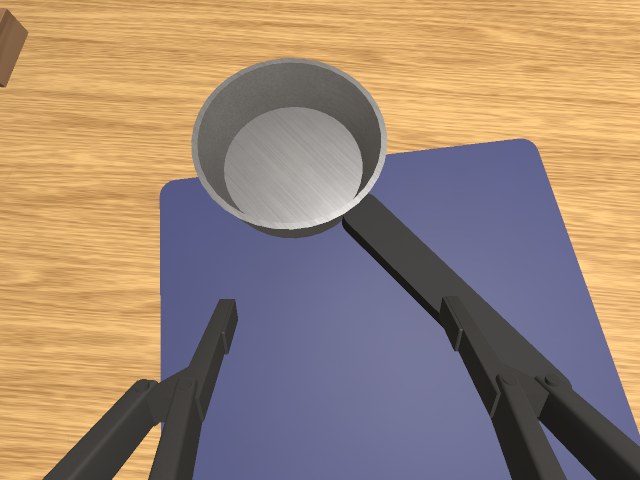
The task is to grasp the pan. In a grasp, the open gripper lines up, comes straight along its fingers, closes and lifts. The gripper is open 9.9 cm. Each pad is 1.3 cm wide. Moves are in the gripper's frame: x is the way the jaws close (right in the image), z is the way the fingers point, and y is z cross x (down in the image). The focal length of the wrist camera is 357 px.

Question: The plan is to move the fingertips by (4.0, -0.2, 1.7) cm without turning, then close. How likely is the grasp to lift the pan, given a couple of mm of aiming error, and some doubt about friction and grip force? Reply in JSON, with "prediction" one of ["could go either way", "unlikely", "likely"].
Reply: {"prediction": "unlikely"}
